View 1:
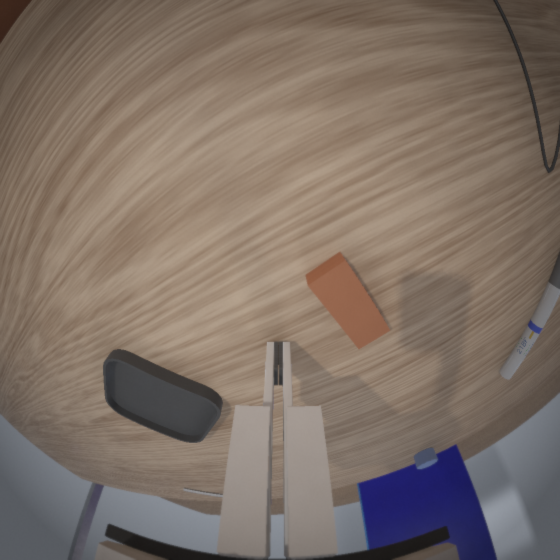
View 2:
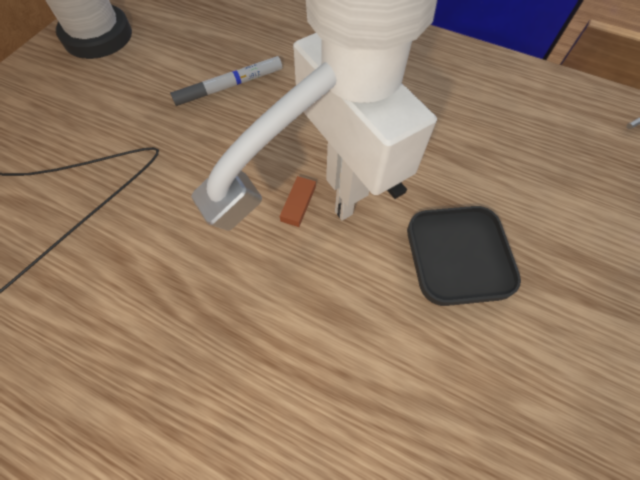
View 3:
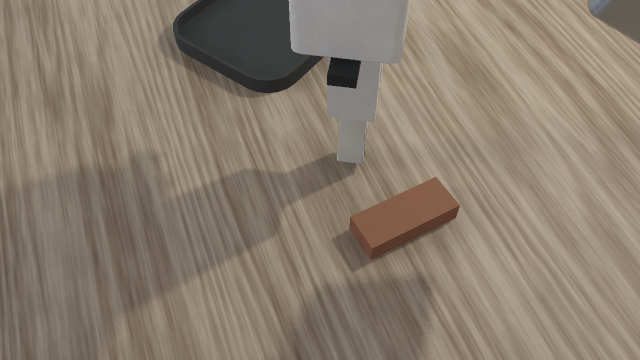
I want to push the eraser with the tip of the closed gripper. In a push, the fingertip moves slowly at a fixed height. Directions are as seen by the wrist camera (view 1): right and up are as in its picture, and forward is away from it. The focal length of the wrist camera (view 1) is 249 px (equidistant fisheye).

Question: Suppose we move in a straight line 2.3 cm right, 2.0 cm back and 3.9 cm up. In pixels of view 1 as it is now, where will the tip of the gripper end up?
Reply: [326, 283]

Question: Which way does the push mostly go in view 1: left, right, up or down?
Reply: up

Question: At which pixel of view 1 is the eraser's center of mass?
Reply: [351, 304]

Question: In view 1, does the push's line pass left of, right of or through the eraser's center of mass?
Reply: Left of it

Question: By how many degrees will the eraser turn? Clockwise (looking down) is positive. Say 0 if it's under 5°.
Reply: 27
